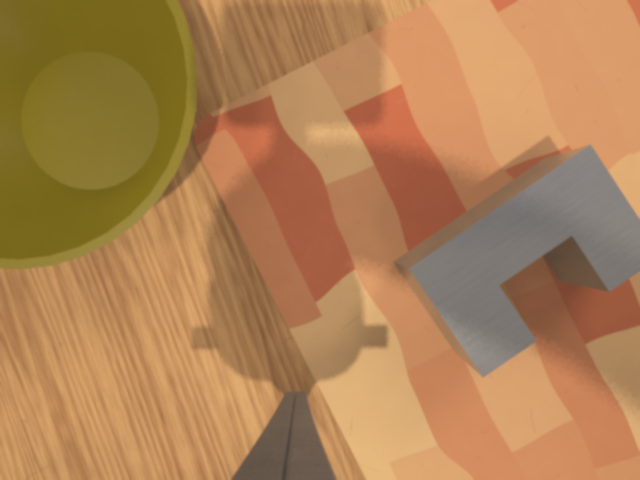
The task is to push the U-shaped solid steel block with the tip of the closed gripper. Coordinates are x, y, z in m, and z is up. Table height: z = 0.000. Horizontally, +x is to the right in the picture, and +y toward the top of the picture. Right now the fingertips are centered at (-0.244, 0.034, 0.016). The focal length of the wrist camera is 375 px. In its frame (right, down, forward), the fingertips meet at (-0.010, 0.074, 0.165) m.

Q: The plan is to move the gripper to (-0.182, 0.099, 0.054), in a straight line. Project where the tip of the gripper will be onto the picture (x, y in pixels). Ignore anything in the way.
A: (472, 270)

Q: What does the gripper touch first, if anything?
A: Nothing
